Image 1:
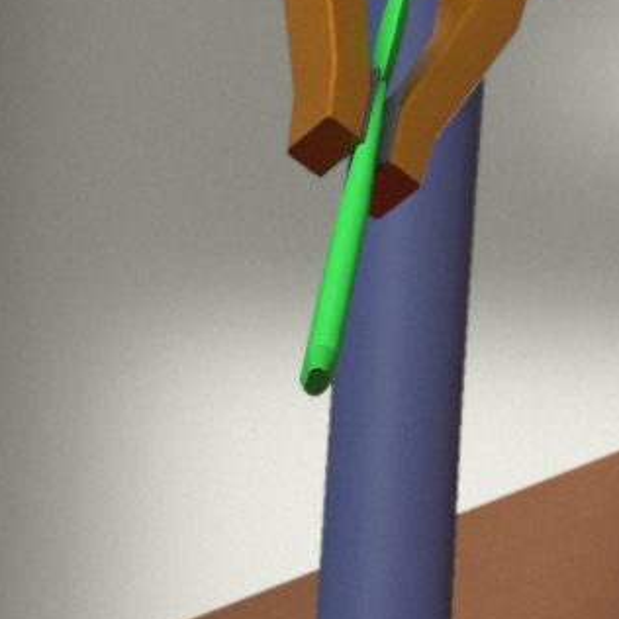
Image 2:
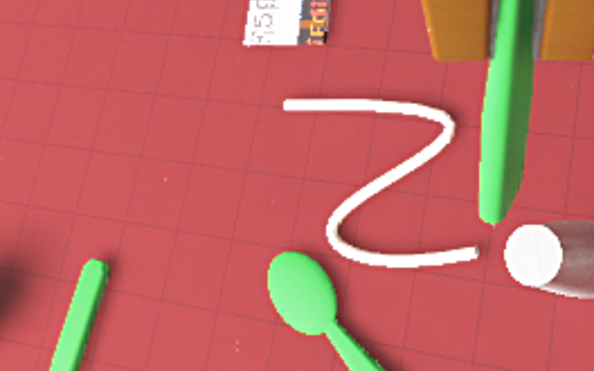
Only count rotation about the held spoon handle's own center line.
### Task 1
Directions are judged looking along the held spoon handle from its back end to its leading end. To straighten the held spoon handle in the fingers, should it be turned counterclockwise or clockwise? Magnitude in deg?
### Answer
Counterclockwise, 28°
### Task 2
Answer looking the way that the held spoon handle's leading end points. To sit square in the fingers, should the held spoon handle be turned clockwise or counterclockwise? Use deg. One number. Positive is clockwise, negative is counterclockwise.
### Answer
-28
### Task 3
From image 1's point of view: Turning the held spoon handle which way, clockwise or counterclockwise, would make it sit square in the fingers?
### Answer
Clockwise
